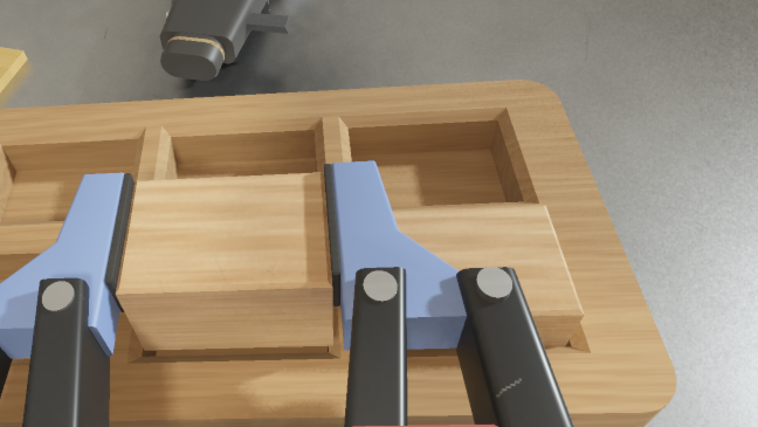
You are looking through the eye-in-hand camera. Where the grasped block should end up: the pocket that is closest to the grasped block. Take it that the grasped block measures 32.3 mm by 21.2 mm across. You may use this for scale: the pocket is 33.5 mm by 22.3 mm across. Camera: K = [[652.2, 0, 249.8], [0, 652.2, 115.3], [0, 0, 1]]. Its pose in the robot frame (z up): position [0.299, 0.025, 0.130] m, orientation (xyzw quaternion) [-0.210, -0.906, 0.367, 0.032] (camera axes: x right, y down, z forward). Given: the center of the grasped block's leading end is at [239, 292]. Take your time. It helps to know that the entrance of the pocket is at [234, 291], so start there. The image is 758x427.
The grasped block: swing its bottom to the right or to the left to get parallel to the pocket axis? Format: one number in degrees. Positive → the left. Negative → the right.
0.0

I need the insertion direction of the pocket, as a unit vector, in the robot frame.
[0.00, 0.00, -1.00]

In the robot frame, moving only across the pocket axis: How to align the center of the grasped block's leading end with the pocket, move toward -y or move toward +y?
-y

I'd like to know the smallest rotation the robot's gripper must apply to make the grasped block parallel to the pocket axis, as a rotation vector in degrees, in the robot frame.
[0, 0, 0]

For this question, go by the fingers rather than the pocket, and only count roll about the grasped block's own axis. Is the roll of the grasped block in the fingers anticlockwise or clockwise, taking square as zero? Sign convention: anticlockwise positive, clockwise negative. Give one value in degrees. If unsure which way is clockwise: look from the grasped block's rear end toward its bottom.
0.0

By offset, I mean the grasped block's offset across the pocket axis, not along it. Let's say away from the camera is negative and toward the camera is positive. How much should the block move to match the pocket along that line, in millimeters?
-2.1 mm

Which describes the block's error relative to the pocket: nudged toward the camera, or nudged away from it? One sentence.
It's nudged toward the camera.

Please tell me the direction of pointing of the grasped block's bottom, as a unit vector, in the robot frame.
[0.00, 0.00, -1.00]

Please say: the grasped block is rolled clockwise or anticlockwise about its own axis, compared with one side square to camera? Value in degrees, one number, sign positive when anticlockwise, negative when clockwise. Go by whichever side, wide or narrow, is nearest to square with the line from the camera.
-13.3

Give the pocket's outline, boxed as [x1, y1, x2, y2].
[139, 237, 328, 352]

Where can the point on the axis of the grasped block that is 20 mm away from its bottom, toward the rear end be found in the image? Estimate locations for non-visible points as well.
[226, 232]

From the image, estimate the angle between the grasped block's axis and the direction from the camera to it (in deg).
28.5 deg

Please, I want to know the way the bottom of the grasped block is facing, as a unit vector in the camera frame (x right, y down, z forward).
[0.10, 0.68, 0.73]

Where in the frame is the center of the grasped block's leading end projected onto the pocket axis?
[233, 283]

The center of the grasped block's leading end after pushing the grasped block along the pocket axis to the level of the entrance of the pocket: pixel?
[241, 300]

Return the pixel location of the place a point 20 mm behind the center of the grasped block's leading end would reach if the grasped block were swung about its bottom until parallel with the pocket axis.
[226, 232]
